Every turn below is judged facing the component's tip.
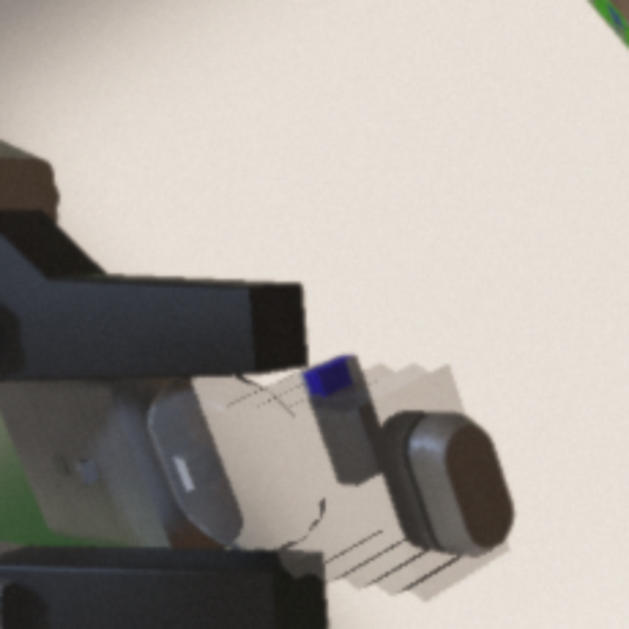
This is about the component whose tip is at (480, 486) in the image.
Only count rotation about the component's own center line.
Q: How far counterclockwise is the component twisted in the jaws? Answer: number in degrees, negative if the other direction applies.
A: +17
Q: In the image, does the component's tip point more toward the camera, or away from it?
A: Toward
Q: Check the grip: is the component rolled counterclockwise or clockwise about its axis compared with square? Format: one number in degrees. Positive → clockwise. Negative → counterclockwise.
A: -17
